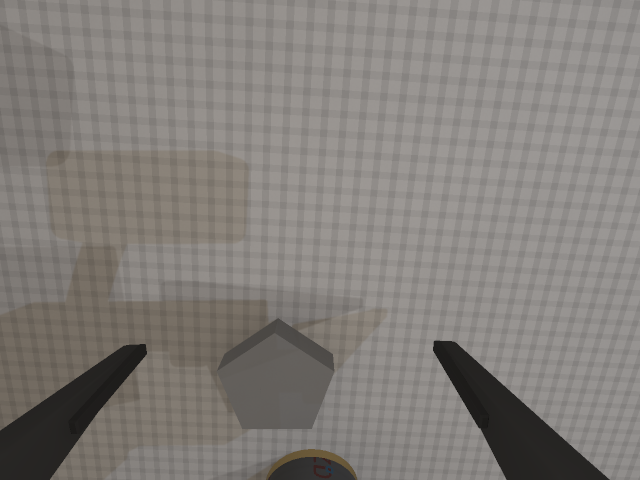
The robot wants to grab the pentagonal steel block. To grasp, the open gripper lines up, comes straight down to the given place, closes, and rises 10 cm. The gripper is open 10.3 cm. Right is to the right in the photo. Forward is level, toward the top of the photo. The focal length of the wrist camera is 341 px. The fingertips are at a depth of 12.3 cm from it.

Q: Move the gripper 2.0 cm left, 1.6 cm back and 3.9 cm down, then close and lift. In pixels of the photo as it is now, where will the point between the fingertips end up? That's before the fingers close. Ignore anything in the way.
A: (255, 331)

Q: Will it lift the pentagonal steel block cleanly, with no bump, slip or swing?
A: No.

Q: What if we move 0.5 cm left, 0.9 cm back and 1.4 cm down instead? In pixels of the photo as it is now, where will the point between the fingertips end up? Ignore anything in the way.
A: (281, 349)

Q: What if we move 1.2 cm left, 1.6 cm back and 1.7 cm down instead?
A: (266, 358)

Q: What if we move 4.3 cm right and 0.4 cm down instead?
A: (407, 340)

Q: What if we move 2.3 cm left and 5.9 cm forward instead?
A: (215, 182)

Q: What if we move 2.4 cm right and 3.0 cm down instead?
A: (349, 309)

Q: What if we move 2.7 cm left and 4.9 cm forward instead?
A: (203, 212)

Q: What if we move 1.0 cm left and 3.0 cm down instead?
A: (273, 309)
